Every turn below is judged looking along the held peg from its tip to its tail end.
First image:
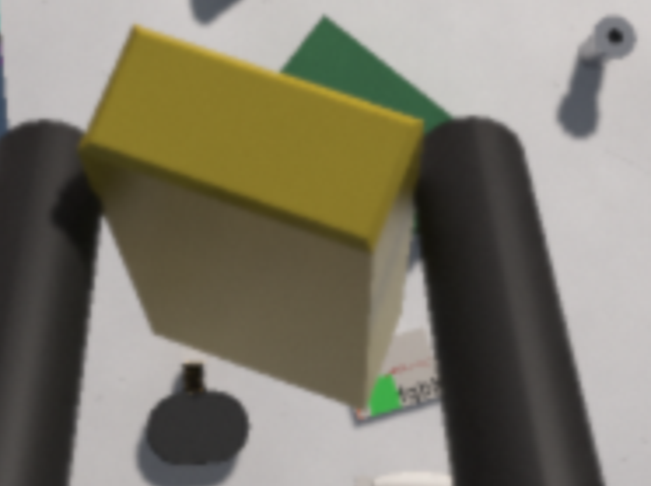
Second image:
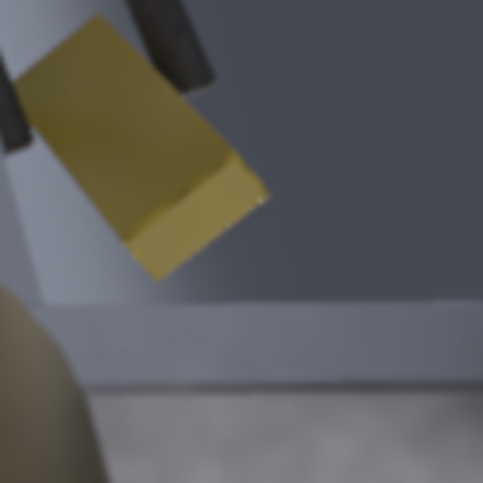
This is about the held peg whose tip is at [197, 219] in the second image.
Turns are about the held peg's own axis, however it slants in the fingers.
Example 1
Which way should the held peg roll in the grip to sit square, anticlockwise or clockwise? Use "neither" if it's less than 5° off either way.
Clockwise
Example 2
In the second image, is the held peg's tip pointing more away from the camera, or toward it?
Toward
